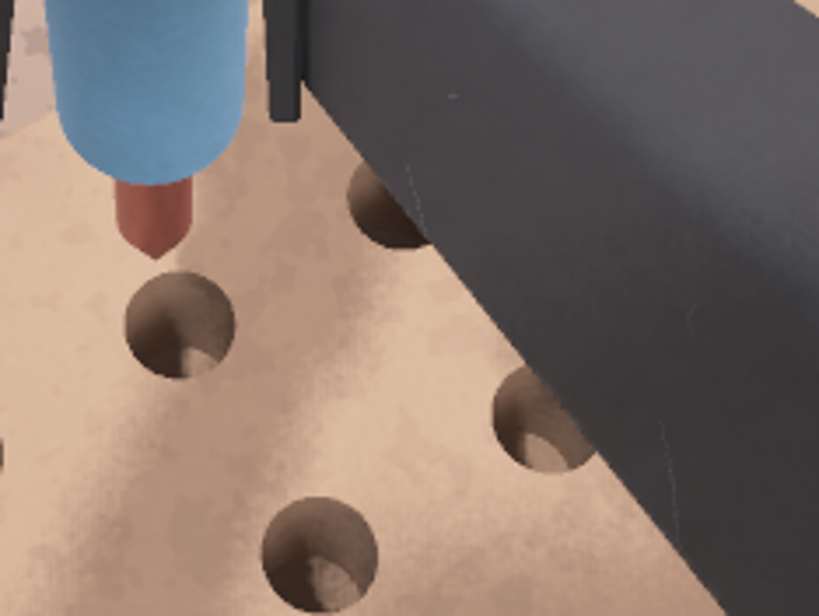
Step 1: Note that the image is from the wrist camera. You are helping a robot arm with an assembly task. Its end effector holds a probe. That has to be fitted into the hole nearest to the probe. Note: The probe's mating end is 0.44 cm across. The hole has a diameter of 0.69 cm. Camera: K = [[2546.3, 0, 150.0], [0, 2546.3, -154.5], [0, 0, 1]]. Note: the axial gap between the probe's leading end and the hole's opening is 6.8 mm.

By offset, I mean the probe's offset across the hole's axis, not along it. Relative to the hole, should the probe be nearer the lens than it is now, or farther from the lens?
Nearer
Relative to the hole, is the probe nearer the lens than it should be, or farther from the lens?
Farther
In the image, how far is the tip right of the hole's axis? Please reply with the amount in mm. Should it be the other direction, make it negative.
-1.3
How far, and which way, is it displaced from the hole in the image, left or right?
1.3 mm left
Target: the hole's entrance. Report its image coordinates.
(179, 324)
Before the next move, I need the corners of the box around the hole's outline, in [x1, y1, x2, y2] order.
[124, 271, 235, 378]
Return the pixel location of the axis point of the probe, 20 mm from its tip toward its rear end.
(151, 125)
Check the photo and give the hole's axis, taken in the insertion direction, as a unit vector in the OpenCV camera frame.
[0.01, 0.48, 0.88]
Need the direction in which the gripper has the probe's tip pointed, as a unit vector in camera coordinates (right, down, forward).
[0.01, 0.48, 0.88]
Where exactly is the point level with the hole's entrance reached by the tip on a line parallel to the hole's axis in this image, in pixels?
(157, 292)
